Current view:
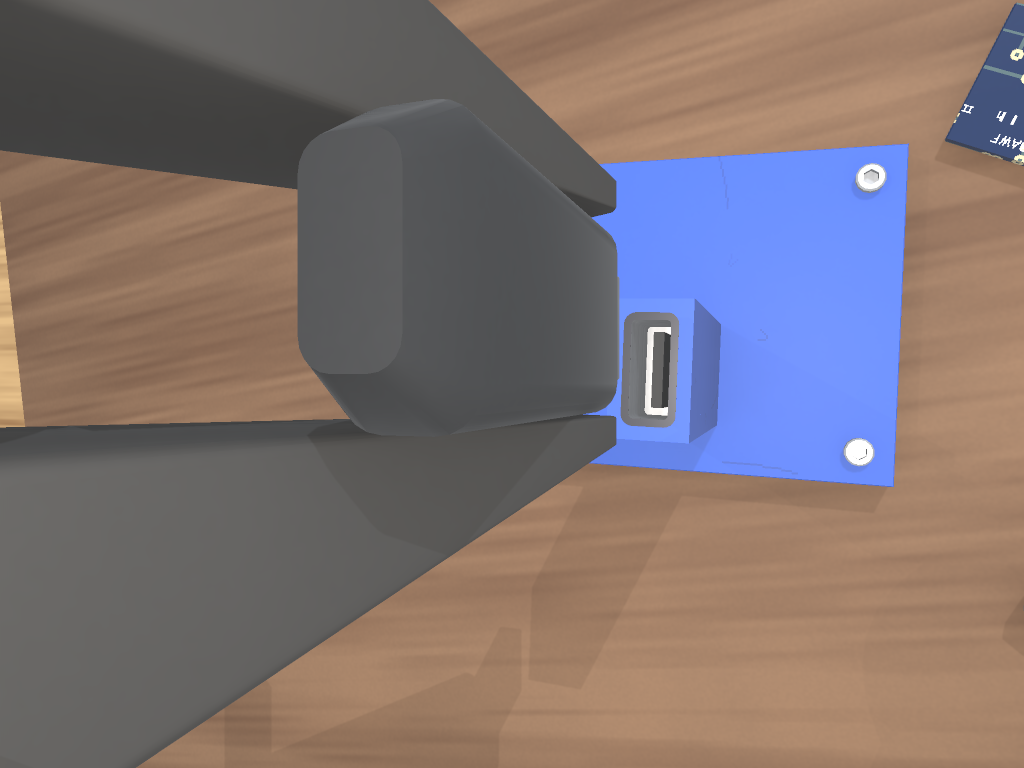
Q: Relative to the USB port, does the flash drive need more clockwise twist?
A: Yes.

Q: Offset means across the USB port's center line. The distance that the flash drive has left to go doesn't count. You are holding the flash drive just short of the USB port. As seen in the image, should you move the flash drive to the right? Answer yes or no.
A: Yes

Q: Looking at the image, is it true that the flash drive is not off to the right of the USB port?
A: Yes

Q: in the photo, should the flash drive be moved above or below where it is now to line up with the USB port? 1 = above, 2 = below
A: 2
